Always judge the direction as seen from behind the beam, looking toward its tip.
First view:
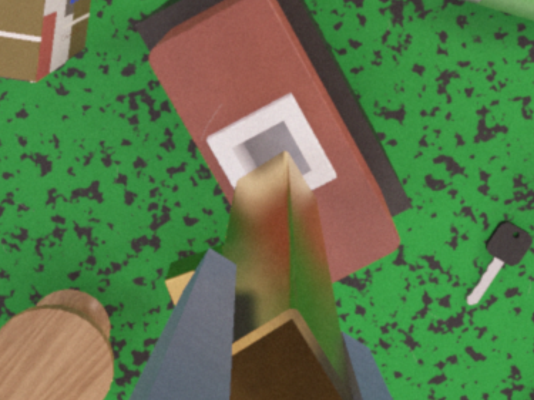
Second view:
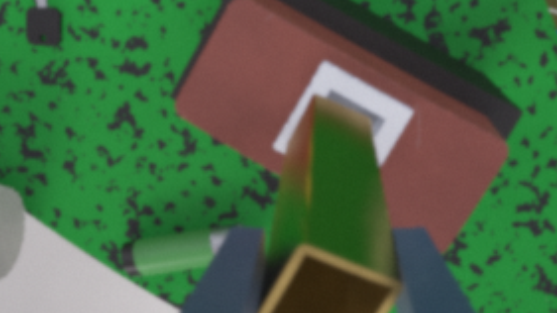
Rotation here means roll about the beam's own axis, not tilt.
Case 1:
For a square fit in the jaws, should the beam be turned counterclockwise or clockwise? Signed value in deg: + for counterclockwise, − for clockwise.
26
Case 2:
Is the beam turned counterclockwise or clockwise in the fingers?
Clockwise
